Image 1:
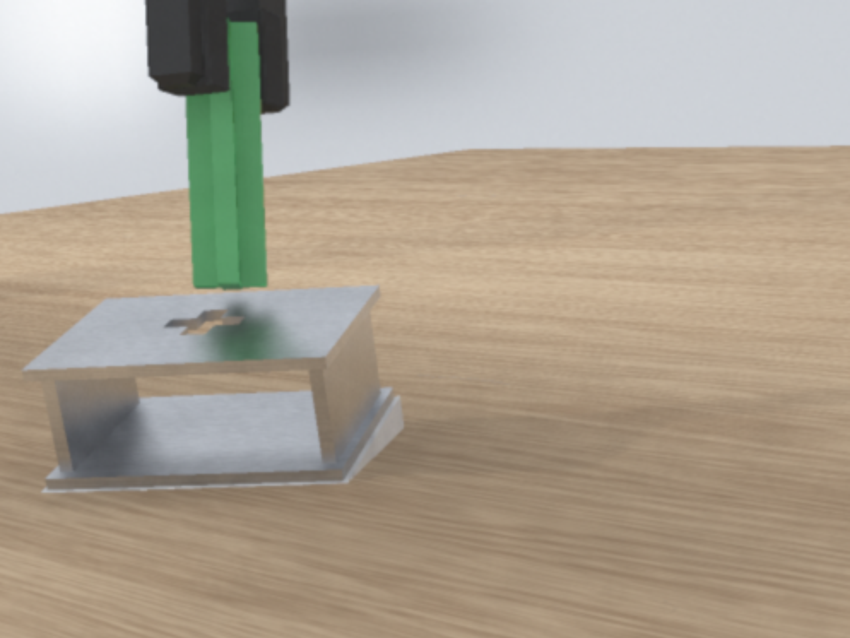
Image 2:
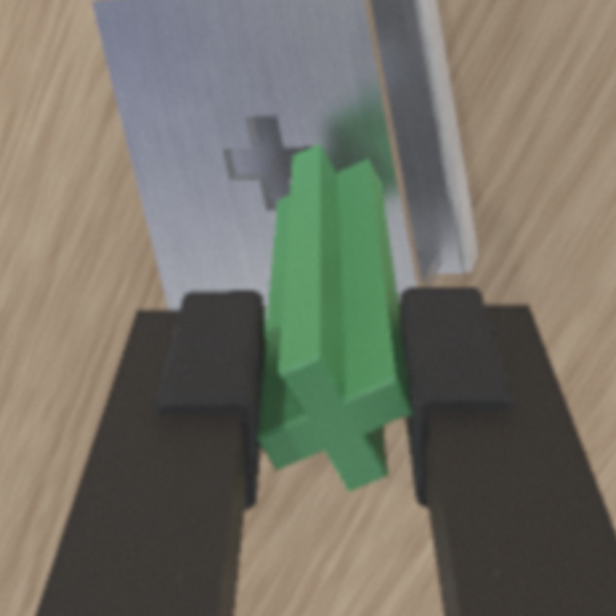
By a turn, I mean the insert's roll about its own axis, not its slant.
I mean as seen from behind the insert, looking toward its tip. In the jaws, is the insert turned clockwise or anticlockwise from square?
anticlockwise
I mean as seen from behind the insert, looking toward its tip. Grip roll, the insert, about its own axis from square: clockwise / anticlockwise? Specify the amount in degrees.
25.3° anticlockwise
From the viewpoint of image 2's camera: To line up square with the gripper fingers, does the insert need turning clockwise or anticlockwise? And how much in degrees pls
25.3° clockwise
